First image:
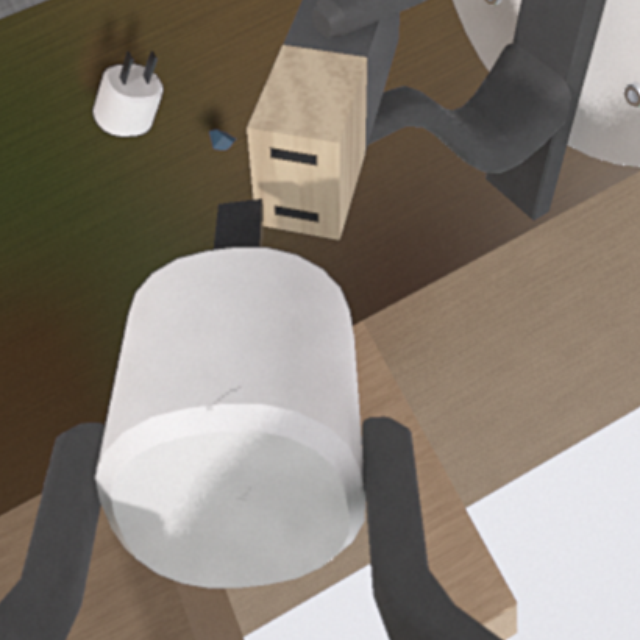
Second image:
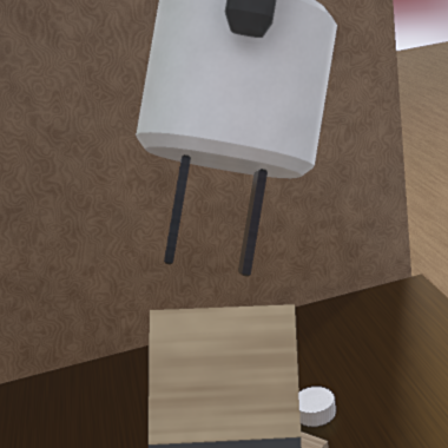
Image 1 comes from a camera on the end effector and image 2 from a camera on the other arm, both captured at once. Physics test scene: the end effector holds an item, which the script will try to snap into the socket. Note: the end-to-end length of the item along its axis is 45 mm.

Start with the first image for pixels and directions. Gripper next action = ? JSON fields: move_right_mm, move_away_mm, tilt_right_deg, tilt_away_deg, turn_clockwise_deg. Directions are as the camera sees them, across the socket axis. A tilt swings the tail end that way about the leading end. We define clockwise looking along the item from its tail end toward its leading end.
{"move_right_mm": 3.7, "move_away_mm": -4.2, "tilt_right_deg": -11, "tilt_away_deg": 15, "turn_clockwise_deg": 9}
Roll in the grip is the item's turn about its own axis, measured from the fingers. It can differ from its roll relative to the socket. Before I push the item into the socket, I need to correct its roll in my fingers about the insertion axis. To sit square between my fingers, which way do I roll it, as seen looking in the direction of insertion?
Clockwise
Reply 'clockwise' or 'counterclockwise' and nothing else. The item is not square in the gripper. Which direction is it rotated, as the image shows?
counterclockwise
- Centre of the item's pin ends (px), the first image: (249, 237)
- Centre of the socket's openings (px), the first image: (295, 186)
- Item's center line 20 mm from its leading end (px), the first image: (243, 339)
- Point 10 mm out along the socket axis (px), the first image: (276, 237)
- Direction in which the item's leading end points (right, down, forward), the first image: [-0.03, -0.52, 0.85]
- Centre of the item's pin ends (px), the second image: (206, 269)
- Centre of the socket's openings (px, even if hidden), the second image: (224, 315)
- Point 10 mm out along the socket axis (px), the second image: (223, 253)
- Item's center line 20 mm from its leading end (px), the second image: (226, 151)
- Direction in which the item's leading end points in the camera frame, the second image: [-0.16, 0.99, -0.03]
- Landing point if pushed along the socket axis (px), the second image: (207, 320)
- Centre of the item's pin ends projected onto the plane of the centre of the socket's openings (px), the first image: (266, 194)
